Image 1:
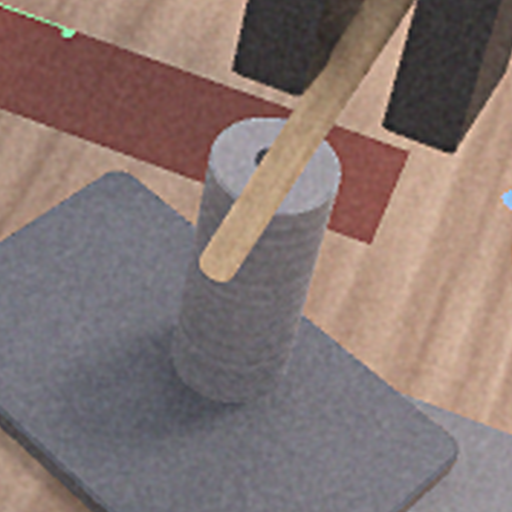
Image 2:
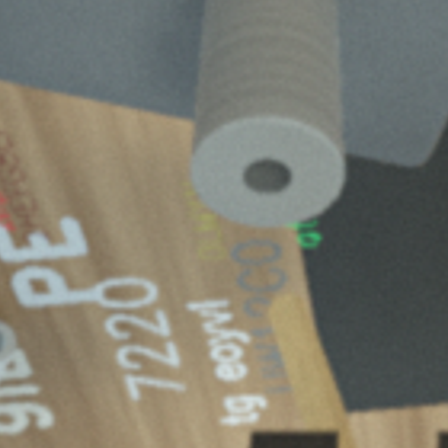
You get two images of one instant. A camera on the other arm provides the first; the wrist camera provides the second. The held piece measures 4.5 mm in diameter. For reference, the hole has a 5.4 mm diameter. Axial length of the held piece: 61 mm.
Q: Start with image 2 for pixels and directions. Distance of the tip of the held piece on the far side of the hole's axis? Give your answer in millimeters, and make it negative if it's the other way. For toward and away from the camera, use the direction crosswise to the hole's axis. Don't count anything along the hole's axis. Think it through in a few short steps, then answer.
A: Image 2: tip at (286, 308), hole at (267, 176)
Image 1: tip at (216, 267), hole at (276, 162)
Let g be the gap along the axis, d the offset away from image 2's camera, and s the offset to the right in image 2
s ≈ 2.4 mm
In image 2 it looks 15.8 mm out along the axis: 0.7 g + 0.71 d - 0.01 s = 15.8
In image 1 it looks -13.8 mm out along the axis: 0.7 g - 0.69 d - 0.22 s = -13.8
Solving: g = 1.5 mm, d = 20.8 mm
Final answer: 20.8

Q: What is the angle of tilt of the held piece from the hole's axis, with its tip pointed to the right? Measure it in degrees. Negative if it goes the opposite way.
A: -12

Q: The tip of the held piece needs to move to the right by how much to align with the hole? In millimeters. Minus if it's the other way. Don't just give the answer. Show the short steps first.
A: Tip at (286, 308), hole at (267, 176)
Gap along the axis ≈ 1.4 mm
Pushed straight in, it lands at (286, 300)
Its miss has a component of 20.9 px to the right
Scale that way ≈ 8.74 px/mm
Offset = 20.9 / 8.74 = 2.4 mm
Final answer: -2.4

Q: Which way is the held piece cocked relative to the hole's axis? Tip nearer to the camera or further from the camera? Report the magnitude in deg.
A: Further, 13°

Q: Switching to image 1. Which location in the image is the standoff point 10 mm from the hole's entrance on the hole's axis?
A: (289, 107)

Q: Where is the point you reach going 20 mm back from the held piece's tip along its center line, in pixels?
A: (291, 151)

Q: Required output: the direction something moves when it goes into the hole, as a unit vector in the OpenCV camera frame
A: [-0.14, 0.66, 0.73]

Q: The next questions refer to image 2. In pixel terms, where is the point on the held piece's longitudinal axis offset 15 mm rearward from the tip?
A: (315, 391)

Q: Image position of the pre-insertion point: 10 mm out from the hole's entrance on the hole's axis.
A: (265, 245)

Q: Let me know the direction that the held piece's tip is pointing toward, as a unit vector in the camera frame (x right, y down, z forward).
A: [-0.28, -0.48, 0.84]

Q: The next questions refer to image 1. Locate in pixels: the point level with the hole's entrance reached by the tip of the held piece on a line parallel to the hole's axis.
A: (214, 274)

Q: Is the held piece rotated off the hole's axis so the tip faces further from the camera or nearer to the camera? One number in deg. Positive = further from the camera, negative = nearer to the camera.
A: -9

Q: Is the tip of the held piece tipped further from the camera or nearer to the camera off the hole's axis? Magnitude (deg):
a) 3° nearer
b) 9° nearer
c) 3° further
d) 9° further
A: b

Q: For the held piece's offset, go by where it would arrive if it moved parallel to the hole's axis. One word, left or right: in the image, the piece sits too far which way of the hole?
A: left

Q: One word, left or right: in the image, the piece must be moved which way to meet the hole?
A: right
